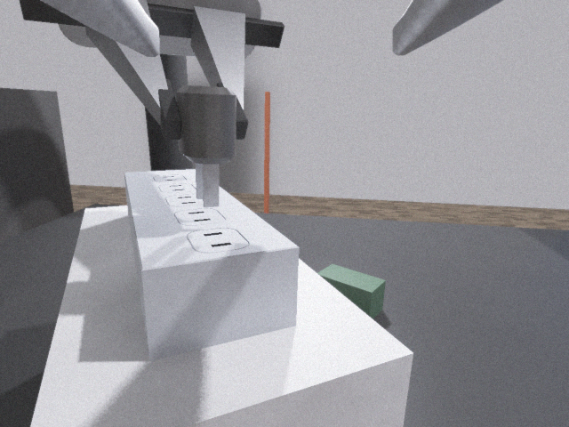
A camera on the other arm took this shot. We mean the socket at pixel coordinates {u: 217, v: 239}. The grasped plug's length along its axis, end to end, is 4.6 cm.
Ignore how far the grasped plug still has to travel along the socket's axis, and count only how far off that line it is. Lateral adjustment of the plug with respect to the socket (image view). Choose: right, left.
Right
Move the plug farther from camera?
No
